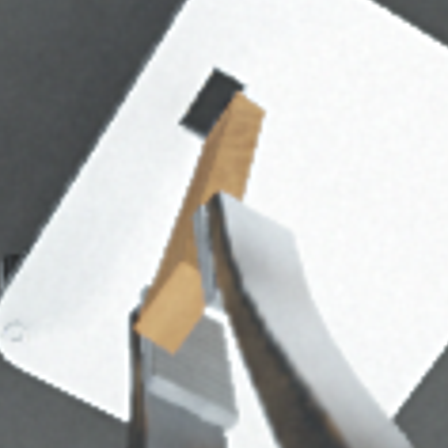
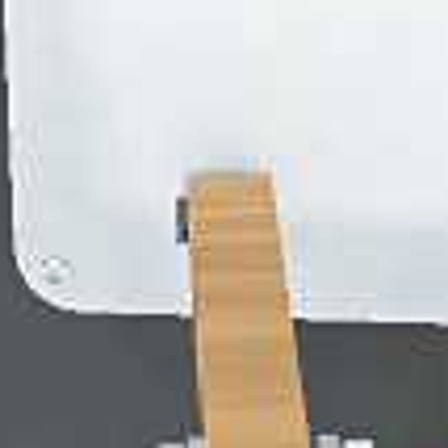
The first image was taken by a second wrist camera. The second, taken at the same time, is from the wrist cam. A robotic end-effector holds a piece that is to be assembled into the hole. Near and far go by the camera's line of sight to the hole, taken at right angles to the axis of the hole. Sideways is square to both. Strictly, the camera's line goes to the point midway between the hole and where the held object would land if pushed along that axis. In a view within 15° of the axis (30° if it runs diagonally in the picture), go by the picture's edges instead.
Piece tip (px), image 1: (234, 126)
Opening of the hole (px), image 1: (212, 106)
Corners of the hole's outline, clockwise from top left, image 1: (215, 68), (246, 86), (209, 142), (179, 125)
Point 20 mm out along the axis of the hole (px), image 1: (231, 142)
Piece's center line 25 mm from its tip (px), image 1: (220, 173)
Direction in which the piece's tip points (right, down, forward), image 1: [0.18, -0.37, 0.91]
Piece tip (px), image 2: (228, 195)
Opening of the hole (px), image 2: (223, 223)
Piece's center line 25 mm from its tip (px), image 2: (240, 306)
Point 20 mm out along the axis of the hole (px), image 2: (212, 280)
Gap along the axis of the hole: 0.0019 m
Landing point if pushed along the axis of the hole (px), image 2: (229, 190)
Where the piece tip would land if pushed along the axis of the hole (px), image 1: (233, 123)

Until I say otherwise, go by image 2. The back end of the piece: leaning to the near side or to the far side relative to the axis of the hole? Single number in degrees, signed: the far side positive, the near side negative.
11

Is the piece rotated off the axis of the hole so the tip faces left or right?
Left

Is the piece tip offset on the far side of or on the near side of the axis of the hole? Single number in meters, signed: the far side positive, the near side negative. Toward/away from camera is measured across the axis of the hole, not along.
-0.0047

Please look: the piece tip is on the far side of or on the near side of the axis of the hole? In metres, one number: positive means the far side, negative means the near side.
-0.0047

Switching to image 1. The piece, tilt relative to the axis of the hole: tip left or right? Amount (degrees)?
12° right

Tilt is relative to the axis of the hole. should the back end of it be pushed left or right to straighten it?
right
